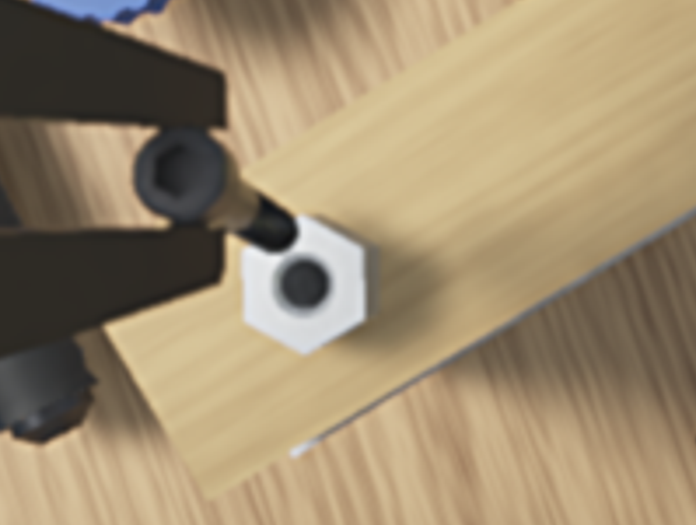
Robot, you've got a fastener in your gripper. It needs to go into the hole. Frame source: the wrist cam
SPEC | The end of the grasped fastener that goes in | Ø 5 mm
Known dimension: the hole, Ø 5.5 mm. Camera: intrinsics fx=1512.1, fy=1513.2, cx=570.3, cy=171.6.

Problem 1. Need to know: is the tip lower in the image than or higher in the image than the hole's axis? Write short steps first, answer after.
Tip at (276, 231), hole at (303, 285)
Gap along the axis ≈ 11.2 mm
Pushed straight in, it lands at (303, 228)
Its miss has a component of 56.4 px up in the image
Scale that way ≈ 9.49 px/mm
Offset = 56.4 / 9.49 = 5.9 mm
Answer: Higher
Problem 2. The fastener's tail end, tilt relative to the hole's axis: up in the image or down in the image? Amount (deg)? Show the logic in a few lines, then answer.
Tip at (276, 231)
30 mm back along its center line: (184, 175)
If it were straight, that would be at (180, 243)
The difference has a component of 68.3 px up in the image
At about 12.76 px/mm, that's 68.3 / 12.76 = 5.4 mm
Its tail end leans asin(5.4 / 30) = 10° that way, so its tip points down in the image
Answer: 10° up
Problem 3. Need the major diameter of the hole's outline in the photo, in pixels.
52
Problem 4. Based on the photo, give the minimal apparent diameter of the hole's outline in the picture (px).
51
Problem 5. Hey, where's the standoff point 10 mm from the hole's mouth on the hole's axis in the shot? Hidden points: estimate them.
(279, 291)
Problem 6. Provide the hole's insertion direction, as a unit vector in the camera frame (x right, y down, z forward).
[0.06, 0.01, 1.00]
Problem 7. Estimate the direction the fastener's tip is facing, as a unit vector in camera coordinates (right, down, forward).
[0.05, 0.19, 0.98]
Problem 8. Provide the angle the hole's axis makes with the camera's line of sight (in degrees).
14
